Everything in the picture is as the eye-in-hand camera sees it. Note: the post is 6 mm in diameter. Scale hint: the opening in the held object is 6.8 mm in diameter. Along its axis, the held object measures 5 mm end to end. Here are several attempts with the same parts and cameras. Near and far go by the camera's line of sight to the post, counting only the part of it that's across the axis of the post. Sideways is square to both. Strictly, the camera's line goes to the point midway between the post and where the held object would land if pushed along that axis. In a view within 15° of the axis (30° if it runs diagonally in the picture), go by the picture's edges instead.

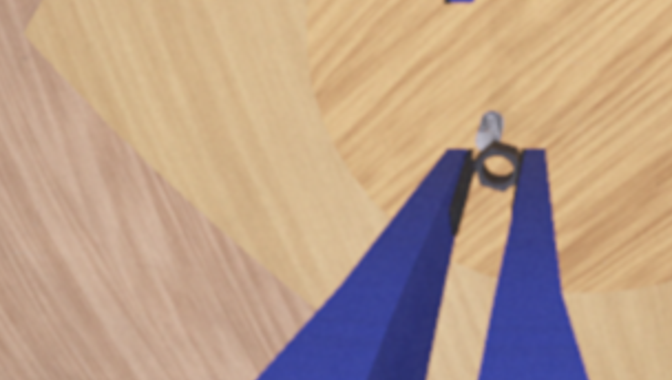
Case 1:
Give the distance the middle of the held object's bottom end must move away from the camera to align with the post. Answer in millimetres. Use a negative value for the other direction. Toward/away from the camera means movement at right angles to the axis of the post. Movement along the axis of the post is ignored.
-0.6
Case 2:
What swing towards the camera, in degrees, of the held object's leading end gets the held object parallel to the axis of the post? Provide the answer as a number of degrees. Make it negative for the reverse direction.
5
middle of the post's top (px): (487, 142)
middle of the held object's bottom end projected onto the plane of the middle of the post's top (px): (502, 147)

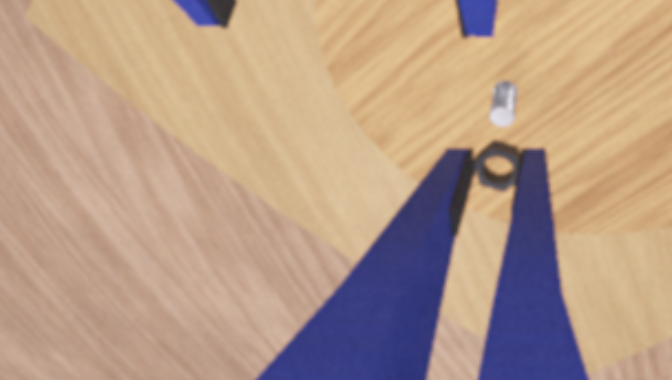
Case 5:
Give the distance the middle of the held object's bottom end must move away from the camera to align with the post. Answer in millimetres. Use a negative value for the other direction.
-1.8
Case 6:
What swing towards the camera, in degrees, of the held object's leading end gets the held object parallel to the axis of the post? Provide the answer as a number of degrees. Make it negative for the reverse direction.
16
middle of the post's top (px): (502, 117)
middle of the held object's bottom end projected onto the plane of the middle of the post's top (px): (504, 123)

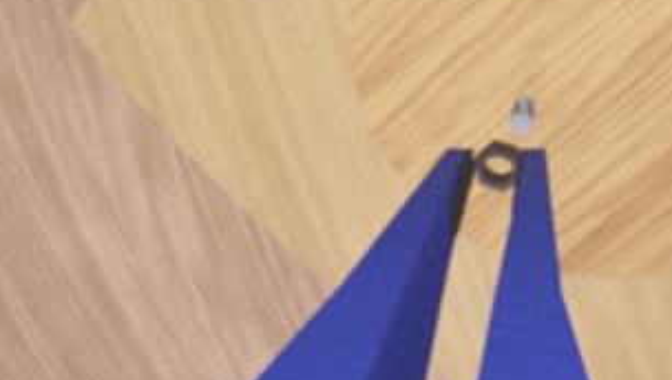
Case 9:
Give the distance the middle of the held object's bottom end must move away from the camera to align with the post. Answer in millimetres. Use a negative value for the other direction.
-0.9
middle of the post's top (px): (521, 124)
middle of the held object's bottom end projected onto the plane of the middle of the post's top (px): (508, 125)

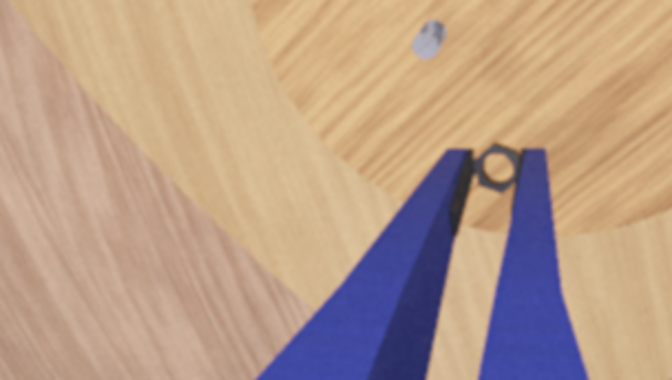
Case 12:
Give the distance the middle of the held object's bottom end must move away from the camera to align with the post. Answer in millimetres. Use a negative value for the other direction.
-19.5
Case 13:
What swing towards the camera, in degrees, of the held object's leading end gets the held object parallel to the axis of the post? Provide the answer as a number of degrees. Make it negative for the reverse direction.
17
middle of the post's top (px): (424, 46)
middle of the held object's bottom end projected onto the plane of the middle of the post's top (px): (500, 162)

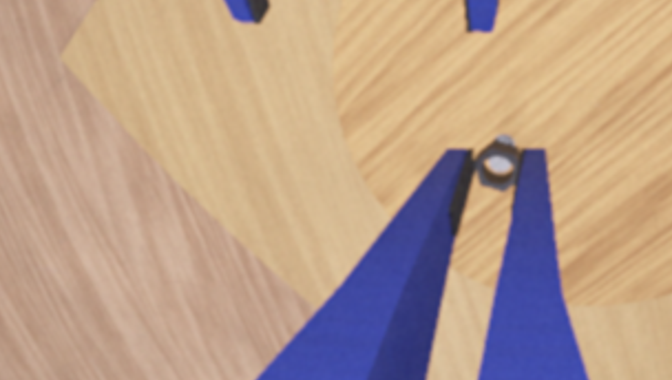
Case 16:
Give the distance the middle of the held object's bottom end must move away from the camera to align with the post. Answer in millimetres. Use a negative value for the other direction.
10.1
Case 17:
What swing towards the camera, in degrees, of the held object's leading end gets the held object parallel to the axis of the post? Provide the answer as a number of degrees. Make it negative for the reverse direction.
0
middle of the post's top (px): (499, 162)
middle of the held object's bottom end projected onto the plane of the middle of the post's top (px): (507, 127)

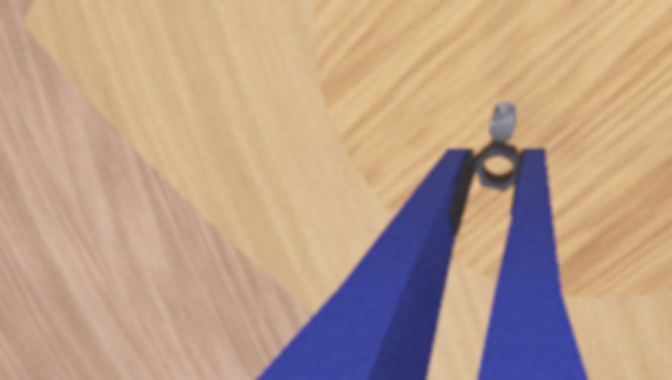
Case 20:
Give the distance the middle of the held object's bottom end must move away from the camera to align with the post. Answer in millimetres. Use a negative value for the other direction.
-6.5
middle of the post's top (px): (500, 131)
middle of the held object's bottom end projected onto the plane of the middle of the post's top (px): (499, 158)

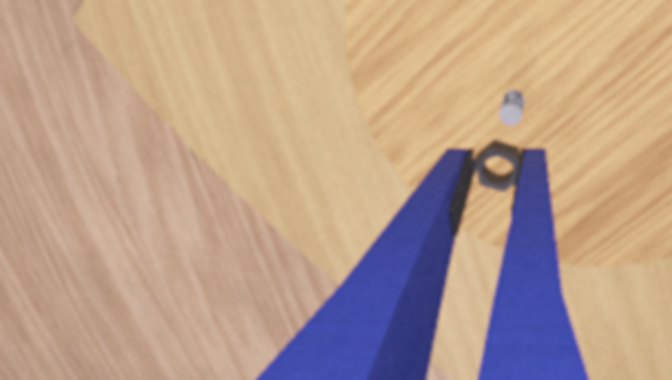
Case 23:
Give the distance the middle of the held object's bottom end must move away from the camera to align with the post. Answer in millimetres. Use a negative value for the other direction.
0.0
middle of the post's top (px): (510, 115)
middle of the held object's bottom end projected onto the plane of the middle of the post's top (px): (510, 115)
